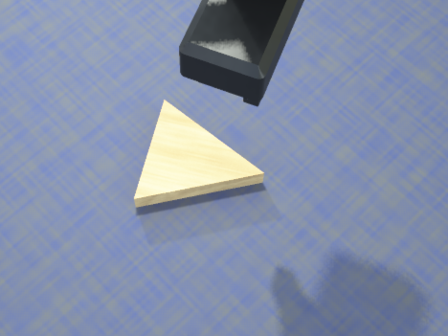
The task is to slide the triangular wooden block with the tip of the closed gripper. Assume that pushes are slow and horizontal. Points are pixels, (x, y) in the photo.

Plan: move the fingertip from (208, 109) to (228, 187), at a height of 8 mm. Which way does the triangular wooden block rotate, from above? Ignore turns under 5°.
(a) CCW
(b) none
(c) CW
c

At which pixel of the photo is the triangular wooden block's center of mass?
(187, 161)
